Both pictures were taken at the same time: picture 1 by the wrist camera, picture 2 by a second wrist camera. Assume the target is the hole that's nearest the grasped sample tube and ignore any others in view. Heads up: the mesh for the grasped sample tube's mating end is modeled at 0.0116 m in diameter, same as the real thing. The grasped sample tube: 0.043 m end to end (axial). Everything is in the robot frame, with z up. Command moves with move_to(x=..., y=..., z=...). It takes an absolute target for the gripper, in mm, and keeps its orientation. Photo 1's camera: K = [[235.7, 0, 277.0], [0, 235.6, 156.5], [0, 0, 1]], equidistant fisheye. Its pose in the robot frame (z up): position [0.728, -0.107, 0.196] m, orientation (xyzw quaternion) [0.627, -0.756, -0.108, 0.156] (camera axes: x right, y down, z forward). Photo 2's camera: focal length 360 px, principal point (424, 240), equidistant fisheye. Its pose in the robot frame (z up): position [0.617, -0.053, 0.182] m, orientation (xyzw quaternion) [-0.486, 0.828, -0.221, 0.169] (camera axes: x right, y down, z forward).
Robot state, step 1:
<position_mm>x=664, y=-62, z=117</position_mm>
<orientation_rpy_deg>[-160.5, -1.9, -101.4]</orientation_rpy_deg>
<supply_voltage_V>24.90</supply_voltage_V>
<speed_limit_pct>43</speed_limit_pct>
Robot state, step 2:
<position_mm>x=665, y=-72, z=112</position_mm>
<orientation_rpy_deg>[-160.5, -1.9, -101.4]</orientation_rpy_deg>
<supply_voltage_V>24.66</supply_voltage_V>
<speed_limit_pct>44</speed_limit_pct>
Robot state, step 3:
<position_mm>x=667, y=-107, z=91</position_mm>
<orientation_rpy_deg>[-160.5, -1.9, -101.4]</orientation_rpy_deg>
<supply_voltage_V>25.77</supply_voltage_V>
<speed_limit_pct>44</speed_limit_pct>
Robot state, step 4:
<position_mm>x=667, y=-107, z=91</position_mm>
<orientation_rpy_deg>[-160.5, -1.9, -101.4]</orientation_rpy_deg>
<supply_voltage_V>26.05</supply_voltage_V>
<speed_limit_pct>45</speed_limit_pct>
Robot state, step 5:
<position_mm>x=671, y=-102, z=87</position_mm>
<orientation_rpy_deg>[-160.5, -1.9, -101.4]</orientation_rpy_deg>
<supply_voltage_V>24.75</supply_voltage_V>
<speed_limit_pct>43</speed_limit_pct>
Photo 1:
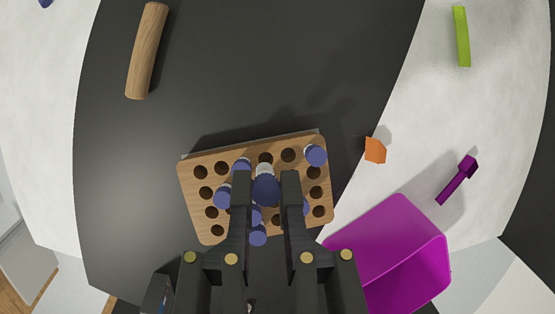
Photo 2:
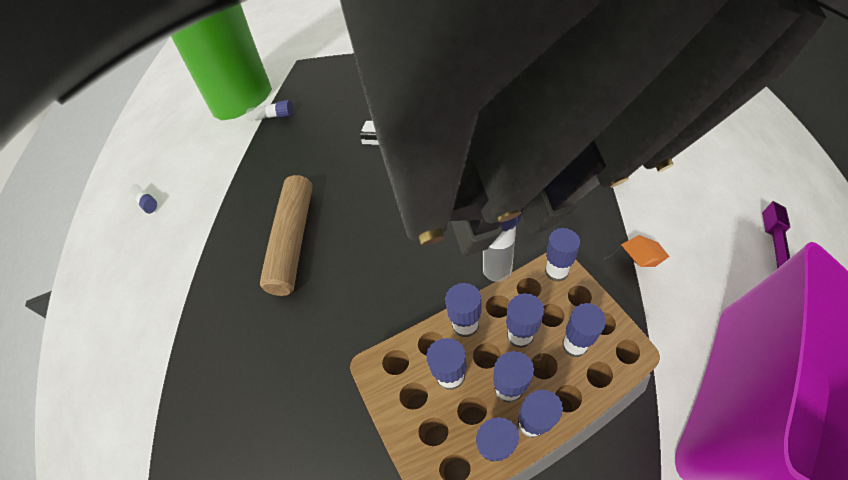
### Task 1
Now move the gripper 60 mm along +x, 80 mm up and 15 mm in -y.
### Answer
move_to(x=731, y=-117, z=167)
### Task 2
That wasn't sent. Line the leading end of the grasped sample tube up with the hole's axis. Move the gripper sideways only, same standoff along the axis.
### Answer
move_to(x=671, y=-104, z=87)
